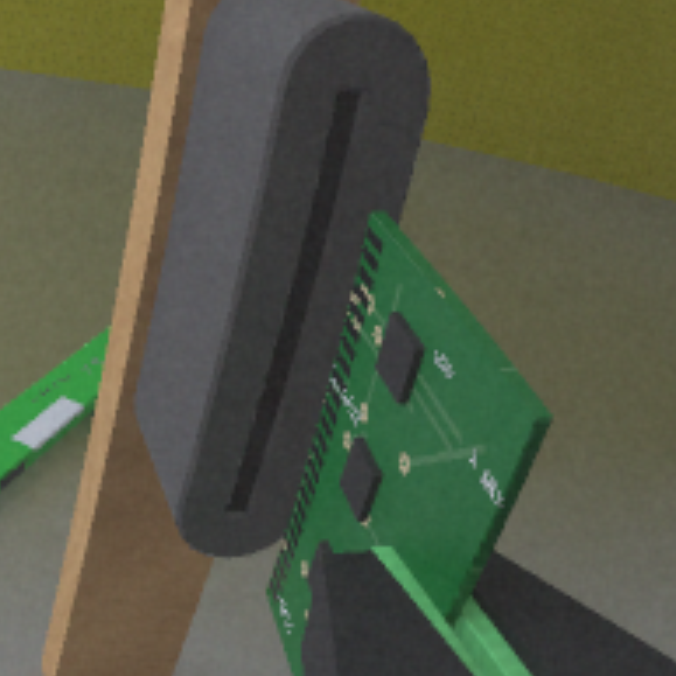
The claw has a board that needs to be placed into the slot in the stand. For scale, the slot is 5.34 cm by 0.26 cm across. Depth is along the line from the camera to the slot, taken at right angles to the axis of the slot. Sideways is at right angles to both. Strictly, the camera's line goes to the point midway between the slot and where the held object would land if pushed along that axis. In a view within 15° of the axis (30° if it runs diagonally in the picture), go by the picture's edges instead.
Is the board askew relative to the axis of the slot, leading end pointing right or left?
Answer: Right

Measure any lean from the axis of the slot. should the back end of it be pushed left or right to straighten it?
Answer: right
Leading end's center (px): (321, 429)
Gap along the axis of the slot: 8.0 mm

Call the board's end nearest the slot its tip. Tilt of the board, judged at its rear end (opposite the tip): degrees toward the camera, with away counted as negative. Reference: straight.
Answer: -2°

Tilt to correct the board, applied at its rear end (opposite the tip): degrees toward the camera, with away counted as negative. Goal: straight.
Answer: 2°
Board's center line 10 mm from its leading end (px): (351, 491)

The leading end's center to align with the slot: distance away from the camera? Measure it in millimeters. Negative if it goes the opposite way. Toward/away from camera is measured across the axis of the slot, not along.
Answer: -7.6
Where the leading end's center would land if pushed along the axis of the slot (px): (296, 390)

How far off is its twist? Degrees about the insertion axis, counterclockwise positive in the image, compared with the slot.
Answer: +5

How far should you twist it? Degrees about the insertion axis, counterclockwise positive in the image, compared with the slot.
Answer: -5
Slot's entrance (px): (294, 327)
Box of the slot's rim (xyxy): [227, 91, 363, 515]
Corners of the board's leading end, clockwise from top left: (368, 216), (383, 217), (278, 587), (266, 587)
